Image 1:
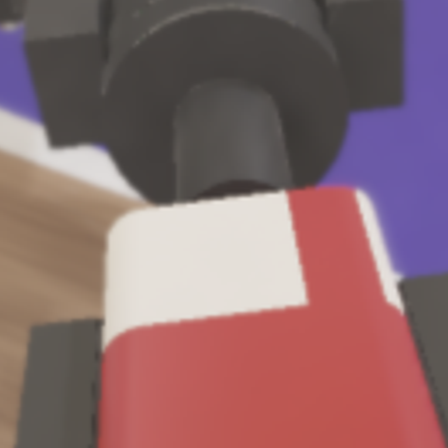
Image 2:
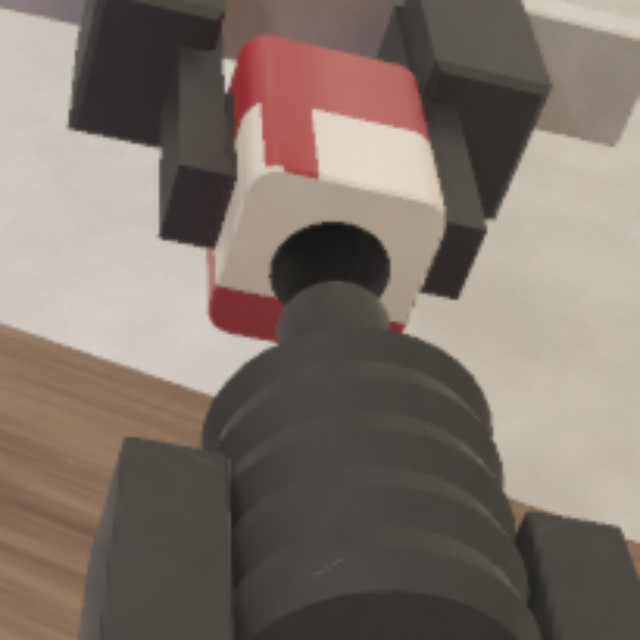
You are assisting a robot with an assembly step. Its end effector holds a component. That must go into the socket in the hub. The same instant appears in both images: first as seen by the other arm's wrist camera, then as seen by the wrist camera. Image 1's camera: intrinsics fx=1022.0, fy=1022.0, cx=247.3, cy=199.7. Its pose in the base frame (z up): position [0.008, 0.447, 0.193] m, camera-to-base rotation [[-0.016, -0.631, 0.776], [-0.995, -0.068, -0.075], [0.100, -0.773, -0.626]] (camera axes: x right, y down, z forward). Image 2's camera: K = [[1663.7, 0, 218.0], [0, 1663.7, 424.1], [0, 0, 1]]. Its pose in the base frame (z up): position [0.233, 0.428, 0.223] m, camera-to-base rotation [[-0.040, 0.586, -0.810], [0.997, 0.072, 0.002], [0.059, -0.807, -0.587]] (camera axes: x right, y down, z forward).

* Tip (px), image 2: (332, 325)
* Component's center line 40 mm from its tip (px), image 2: (364, 597)
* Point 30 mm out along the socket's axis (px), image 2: (350, 449)
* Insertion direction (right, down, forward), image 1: [0.08, 0.58, -0.81]
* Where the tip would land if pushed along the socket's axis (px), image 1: (248, 296)
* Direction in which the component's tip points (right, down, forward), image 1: [0.08, 0.58, -0.81]
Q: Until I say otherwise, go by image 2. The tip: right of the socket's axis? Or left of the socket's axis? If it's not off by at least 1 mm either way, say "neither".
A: neither
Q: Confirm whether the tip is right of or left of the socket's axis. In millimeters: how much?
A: Left, 0.4 mm
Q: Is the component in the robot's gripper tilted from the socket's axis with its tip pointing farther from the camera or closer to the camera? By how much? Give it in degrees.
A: 0 degrees
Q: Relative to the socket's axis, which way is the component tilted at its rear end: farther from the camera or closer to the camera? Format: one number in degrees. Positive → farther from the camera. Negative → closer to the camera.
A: 0
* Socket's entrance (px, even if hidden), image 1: (242, 300)
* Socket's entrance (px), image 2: (329, 272)
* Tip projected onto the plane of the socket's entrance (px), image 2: (326, 269)
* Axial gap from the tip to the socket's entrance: 10.4 mm
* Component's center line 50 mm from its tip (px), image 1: (211, 7)
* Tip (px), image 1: (239, 227)
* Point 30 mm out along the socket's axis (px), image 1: (222, 125)
